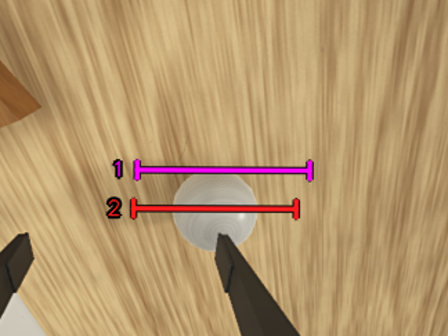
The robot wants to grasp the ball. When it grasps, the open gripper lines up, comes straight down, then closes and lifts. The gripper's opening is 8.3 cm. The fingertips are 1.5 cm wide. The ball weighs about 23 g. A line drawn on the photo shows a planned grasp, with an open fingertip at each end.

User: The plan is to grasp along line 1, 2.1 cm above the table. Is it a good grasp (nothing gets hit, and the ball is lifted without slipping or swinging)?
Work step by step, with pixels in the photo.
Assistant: Open fingertips: [137, 169] and [309, 170]
Way in: clear.
The fingers overlap it by 1.5 cm from their tips.
They only catch its edge, so the first finger pushes it aside.
Answer: No
